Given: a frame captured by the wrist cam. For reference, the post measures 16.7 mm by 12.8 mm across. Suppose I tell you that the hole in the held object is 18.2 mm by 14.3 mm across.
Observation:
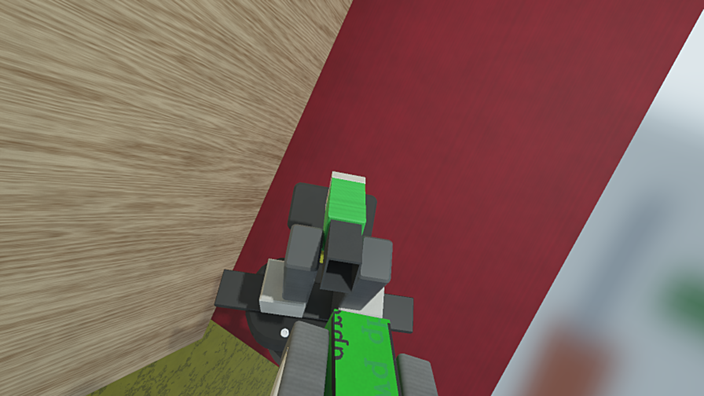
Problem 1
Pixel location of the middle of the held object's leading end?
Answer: (349, 335)

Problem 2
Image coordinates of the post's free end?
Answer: (340, 276)

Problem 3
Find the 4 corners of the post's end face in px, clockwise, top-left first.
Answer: (327, 257), (362, 262), (352, 293), (319, 288)

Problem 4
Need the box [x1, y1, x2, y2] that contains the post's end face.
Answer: [319, 257, 362, 293]

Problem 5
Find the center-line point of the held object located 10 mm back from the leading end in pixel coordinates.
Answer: (351, 366)

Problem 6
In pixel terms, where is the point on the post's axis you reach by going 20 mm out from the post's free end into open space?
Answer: (338, 321)

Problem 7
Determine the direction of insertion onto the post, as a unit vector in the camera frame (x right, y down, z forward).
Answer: [0.00, -0.56, 0.83]

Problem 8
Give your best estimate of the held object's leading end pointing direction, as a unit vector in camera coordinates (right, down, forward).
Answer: [-0.06, -0.57, 0.82]

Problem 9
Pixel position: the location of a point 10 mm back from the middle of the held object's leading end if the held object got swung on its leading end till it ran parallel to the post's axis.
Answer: (349, 366)

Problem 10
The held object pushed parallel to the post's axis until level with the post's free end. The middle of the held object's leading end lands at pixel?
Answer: (351, 268)

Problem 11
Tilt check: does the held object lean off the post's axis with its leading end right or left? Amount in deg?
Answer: 4° left

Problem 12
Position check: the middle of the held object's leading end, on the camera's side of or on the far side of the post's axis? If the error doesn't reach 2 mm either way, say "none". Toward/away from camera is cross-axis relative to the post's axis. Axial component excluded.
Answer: camera's side

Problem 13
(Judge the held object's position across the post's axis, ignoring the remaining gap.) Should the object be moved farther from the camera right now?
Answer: Yes

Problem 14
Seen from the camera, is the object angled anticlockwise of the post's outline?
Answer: No

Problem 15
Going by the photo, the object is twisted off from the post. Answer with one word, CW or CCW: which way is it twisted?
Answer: CW

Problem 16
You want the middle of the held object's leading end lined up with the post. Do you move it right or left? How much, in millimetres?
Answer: 4 mm left

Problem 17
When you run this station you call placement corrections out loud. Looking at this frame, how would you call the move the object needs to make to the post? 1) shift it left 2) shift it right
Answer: 1
